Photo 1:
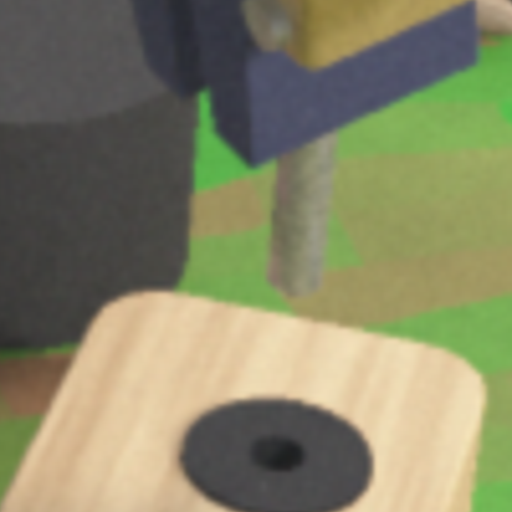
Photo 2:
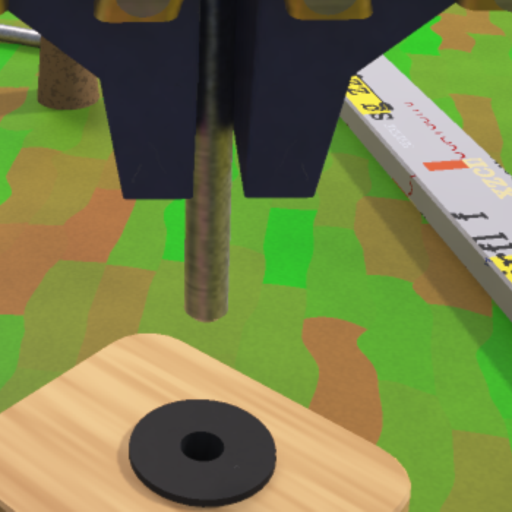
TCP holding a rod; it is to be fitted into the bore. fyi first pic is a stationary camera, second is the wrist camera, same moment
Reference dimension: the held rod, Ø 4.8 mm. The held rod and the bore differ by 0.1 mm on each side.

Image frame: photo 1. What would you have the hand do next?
It's lined up and straight, so slide it straight in.
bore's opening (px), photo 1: (277, 453)
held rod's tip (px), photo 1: (293, 286)
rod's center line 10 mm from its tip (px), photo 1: (303, 189)
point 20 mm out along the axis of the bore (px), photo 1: (294, 268)
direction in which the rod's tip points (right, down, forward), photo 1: [-0.01, 0.84, 0.54]
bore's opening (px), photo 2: (202, 446)
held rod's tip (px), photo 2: (205, 314)
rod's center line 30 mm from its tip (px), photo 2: (210, 59)
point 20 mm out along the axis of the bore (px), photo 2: (205, 299)
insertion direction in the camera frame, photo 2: [0.01, 0.93, 0.37]
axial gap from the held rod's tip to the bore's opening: 18.1 mm
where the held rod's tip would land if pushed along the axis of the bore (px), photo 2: (202, 446)
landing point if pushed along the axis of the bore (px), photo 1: (277, 454)
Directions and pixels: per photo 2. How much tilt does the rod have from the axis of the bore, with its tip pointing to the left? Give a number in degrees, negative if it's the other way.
0
